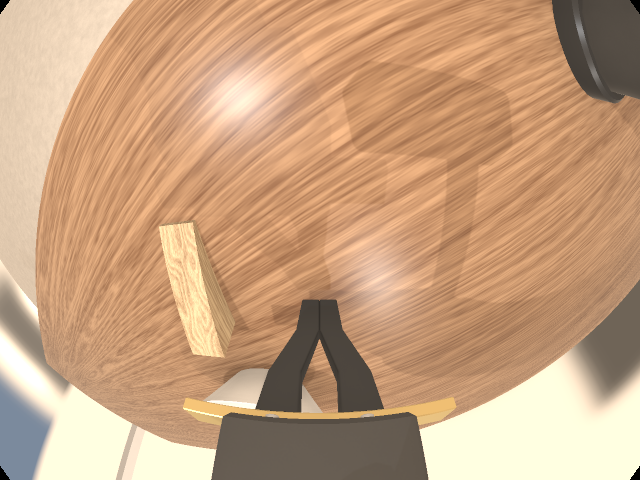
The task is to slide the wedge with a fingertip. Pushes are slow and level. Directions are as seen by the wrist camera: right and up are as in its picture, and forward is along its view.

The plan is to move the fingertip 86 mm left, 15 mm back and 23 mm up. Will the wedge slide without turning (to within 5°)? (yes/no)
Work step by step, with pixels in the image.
The push goes from (319, 305) to (174, 266).
In the image, it goes mostly left.
The center of mass is at (200, 303).
The push's line passes above the center of mass.
Pushing left, above the center of mass, turns it counterclockwise.
Answer: no

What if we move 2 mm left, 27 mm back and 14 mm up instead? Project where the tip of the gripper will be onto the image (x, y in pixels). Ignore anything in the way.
(316, 292)

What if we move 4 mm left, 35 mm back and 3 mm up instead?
(309, 319)
